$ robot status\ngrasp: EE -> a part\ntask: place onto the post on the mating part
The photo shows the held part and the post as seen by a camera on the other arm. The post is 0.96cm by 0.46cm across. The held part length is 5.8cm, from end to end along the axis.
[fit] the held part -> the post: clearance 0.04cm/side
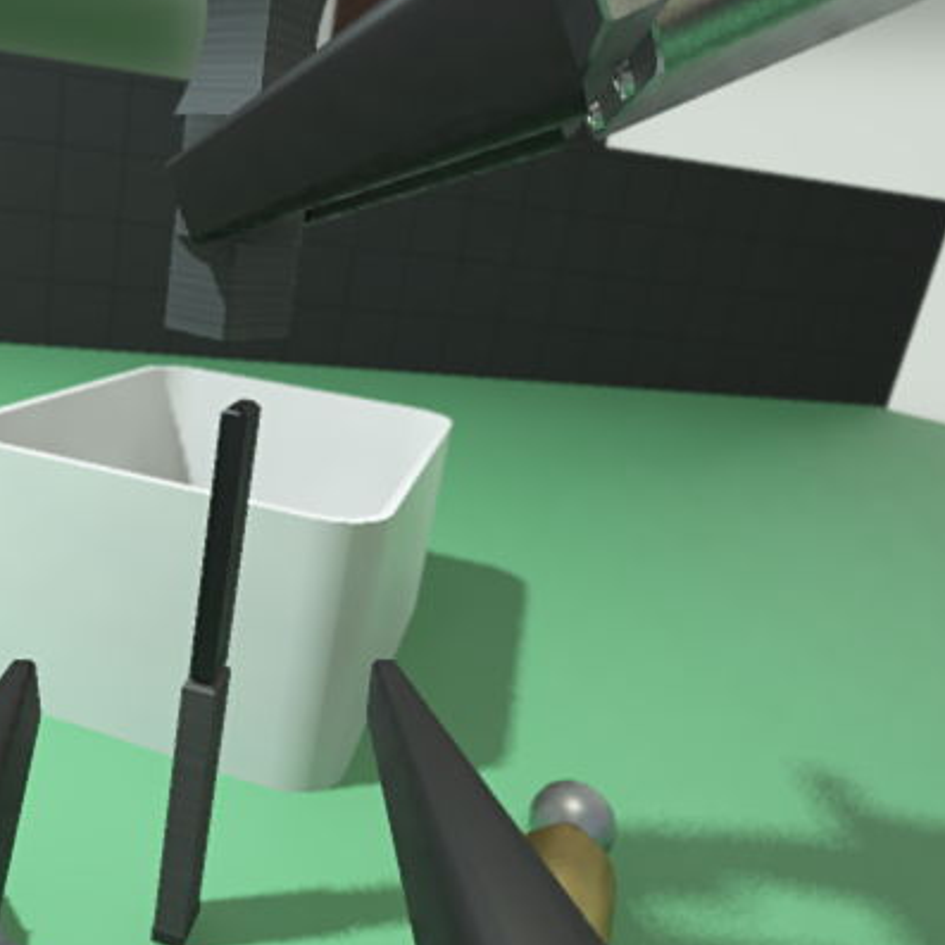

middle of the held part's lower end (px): [227, 332]
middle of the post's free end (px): [242, 402]
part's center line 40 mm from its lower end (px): [257, 69]
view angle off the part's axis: 82.5°
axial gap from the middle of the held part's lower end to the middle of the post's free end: 0.0112 m
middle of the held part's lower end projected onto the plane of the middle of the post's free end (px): [219, 399]
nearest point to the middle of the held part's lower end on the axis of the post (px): [251, 336]
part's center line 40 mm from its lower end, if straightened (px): [258, 69]
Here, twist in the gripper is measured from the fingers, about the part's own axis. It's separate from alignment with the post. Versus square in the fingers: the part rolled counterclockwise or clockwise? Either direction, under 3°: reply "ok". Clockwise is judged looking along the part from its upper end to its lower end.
clockwise
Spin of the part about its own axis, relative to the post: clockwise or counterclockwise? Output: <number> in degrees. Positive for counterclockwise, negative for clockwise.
-22.1
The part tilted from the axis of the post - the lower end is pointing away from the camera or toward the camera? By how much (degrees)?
away, 0.1°
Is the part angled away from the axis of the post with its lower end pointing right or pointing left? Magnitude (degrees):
right, 0.2°
